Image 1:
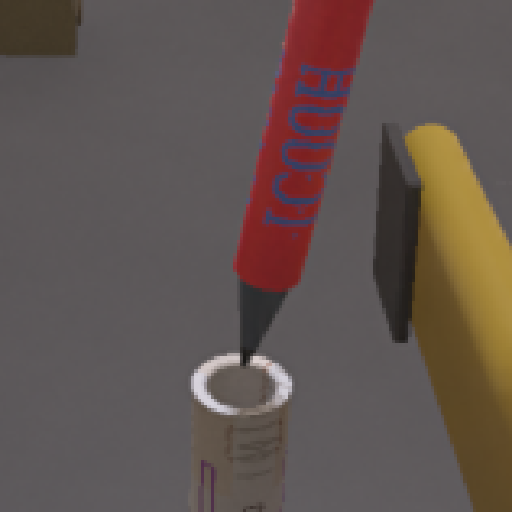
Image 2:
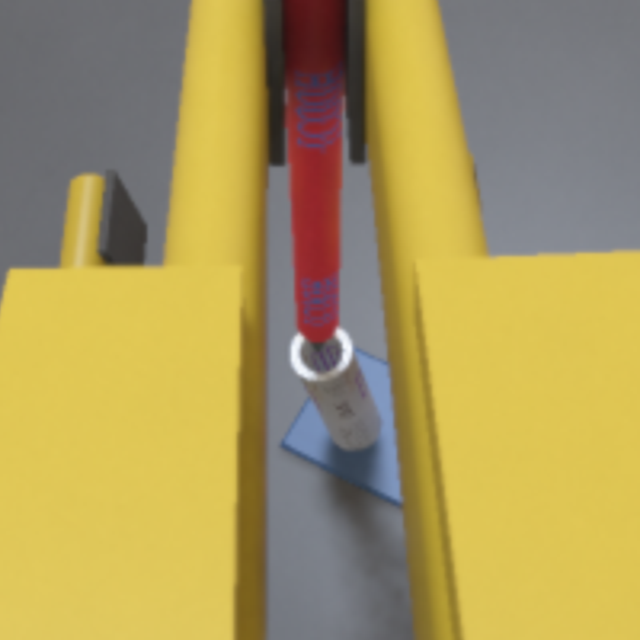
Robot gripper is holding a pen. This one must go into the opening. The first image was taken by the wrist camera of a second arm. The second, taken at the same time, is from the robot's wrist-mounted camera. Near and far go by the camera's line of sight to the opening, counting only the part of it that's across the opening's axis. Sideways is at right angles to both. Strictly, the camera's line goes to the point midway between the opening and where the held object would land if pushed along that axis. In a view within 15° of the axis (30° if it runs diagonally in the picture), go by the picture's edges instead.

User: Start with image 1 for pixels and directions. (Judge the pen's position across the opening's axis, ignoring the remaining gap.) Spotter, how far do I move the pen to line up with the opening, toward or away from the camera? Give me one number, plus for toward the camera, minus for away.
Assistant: -1.1 mm
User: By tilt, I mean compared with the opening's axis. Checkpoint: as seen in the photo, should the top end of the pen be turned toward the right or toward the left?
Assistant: left
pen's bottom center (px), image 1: (243, 366)
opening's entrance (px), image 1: (241, 384)
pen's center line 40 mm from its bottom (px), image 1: (321, 51)
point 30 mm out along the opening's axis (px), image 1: (251, 160)
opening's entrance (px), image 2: (320, 351)
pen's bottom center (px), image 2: (317, 350)
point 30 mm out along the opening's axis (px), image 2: (291, 288)
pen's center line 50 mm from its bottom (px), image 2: (316, 232)
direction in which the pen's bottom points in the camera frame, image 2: [-0.02, 0.54, 0.84]
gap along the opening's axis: 3.5 mm
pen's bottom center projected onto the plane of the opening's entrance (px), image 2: (321, 357)
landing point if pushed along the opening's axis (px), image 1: (242, 390)
